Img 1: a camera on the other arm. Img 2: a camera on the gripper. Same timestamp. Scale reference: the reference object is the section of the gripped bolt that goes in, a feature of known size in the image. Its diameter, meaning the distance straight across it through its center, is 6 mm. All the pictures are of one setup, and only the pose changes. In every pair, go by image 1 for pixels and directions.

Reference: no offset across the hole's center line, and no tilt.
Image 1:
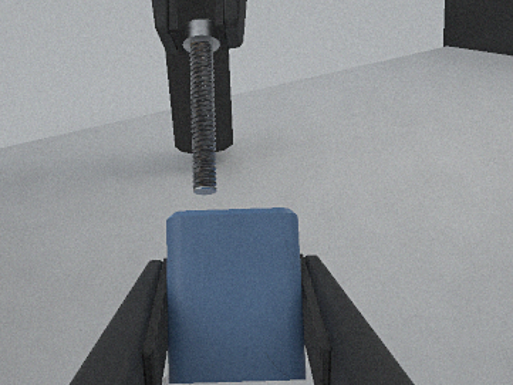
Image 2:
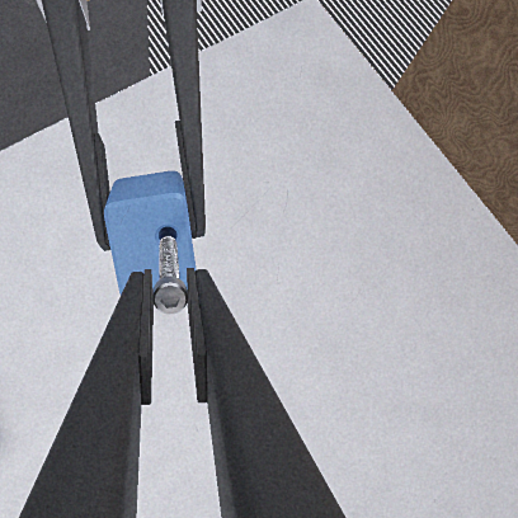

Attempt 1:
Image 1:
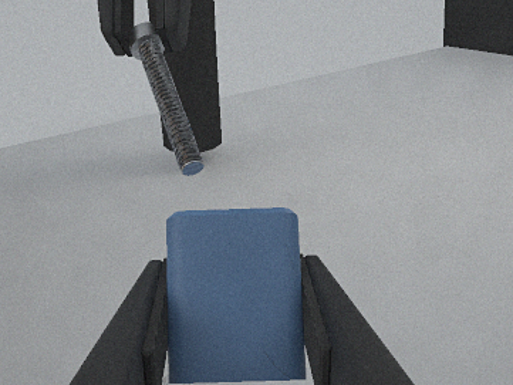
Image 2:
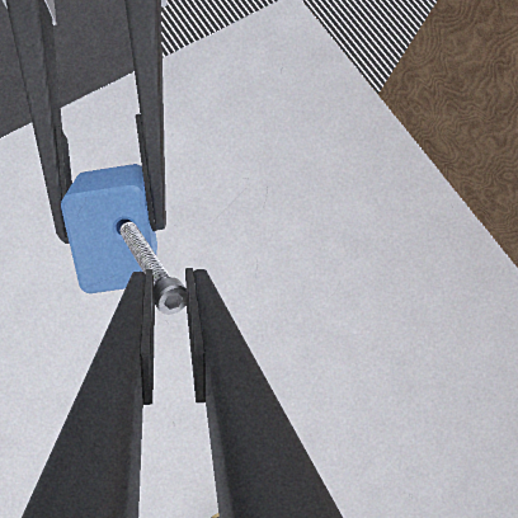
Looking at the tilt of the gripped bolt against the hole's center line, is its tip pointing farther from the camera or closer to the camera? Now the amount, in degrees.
closer, 13°
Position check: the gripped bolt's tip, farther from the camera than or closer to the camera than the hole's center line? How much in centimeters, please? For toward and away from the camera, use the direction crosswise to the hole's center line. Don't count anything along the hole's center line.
closer, 0.3 cm
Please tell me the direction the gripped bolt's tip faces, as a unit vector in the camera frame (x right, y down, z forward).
[0.32, 0.87, -0.37]

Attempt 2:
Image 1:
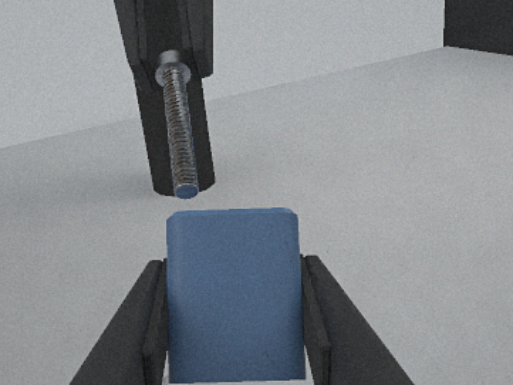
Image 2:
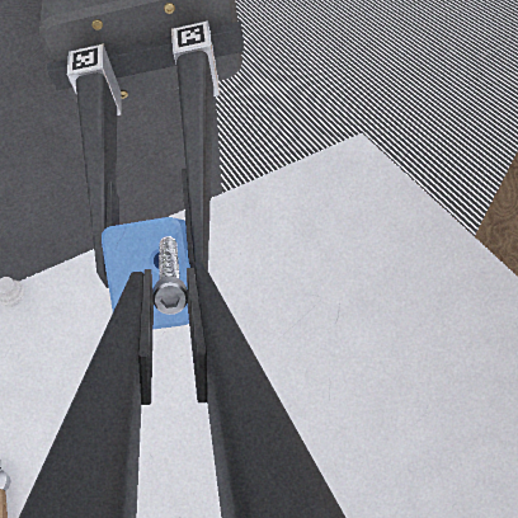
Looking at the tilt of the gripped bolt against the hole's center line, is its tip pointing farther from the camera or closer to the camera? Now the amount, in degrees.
closer, 20°
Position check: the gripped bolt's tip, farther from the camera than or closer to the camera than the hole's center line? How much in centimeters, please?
closer, 0.5 cm
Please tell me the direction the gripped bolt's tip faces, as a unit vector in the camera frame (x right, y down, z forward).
[0.12, 0.85, -0.51]

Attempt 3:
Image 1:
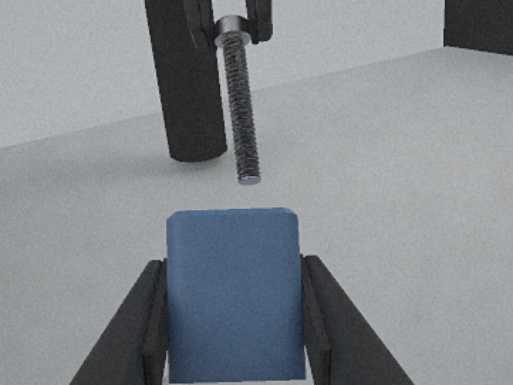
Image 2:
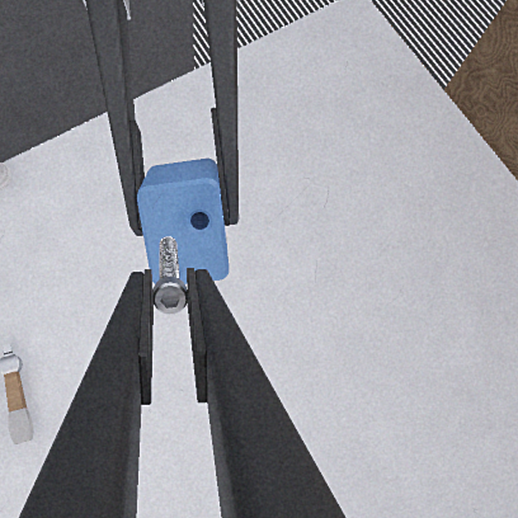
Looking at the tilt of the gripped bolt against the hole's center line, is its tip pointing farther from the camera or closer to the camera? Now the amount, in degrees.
closer, 1°
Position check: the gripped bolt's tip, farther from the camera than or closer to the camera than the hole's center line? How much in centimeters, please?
farther, 0.3 cm
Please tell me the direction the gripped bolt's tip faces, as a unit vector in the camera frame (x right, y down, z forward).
[0.11, 0.97, -0.20]

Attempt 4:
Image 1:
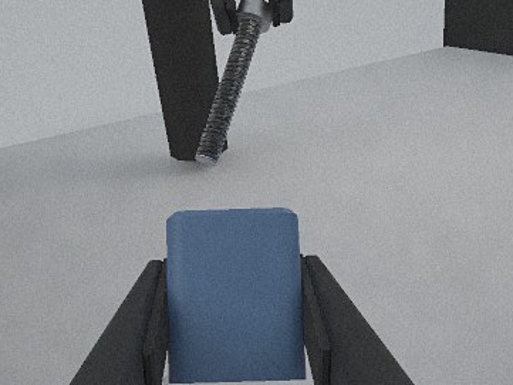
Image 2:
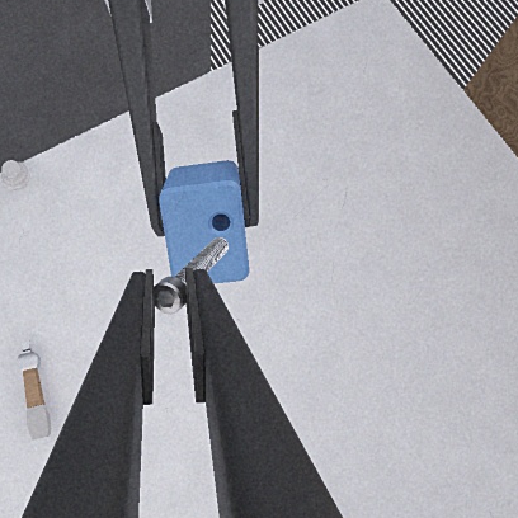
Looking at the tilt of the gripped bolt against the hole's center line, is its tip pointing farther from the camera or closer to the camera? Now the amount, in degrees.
farther, 2°
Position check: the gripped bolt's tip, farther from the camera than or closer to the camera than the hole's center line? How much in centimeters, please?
farther, 0.2 cm
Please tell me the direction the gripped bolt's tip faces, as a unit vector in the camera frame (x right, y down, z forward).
[-0.30, 0.94, -0.15]
